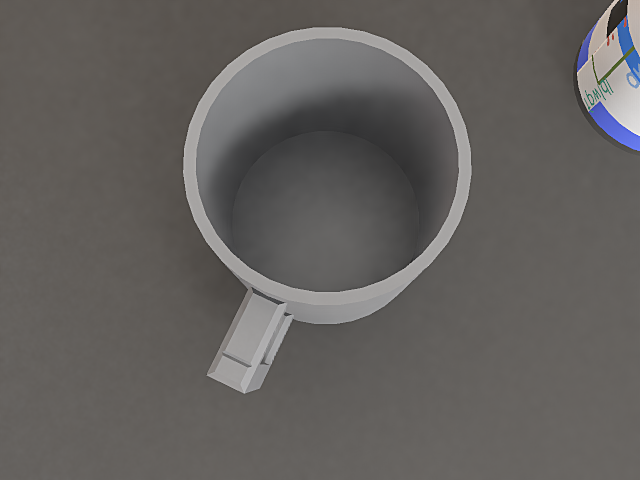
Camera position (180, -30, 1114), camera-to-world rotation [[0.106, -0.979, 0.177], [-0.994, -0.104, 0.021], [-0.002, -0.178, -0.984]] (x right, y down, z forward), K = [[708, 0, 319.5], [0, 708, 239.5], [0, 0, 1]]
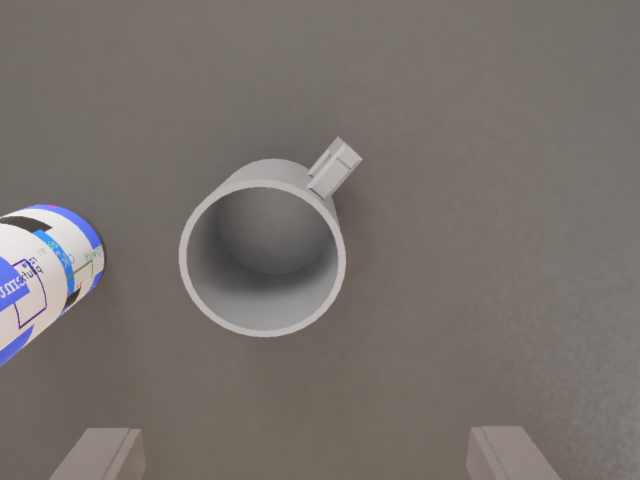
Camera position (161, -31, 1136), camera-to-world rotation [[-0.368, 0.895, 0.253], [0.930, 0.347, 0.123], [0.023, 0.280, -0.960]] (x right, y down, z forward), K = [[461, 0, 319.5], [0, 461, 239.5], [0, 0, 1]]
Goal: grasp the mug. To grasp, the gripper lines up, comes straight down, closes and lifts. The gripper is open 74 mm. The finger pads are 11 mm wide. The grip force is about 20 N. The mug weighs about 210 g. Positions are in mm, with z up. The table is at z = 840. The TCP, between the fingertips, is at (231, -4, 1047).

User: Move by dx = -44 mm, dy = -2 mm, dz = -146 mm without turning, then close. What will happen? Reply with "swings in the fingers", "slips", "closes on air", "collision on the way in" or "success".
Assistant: collision on the way in
